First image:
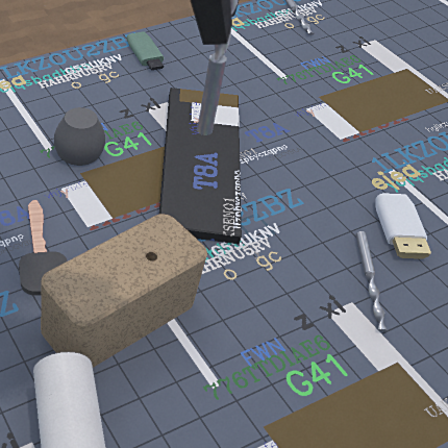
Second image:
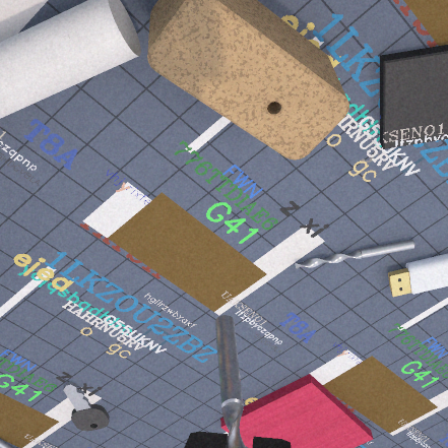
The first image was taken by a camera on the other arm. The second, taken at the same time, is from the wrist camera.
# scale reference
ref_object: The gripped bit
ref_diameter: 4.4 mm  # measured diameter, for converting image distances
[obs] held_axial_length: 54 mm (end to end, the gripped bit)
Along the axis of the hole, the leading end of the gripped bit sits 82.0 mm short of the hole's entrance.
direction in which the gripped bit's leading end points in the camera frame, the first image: [0.02, 0.67, 0.74]
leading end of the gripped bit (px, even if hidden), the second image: [224, 320]
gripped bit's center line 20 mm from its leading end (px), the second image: [230, 390]
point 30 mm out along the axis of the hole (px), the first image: [162, 201]
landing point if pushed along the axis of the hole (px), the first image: [164, 304]
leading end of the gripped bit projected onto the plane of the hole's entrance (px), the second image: [208, 135]

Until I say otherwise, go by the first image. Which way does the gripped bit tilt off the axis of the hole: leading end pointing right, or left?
right

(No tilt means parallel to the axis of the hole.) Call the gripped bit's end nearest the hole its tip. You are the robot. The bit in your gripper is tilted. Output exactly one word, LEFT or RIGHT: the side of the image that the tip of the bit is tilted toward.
RIGHT
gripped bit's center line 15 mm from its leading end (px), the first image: [212, 87]
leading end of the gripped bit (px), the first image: [204, 131]
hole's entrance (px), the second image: [274, 108]

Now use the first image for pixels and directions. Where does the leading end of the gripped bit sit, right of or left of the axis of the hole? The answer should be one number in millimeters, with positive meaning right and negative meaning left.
8.3

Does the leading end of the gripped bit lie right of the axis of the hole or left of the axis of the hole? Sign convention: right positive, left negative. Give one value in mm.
8.3
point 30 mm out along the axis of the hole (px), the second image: [287, 159]
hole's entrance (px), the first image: [151, 255]

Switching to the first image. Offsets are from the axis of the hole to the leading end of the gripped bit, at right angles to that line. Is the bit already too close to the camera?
Yes

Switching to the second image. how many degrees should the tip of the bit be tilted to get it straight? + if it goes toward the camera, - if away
+2.0°

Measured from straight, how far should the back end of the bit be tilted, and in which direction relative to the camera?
2.0°, away from the camera
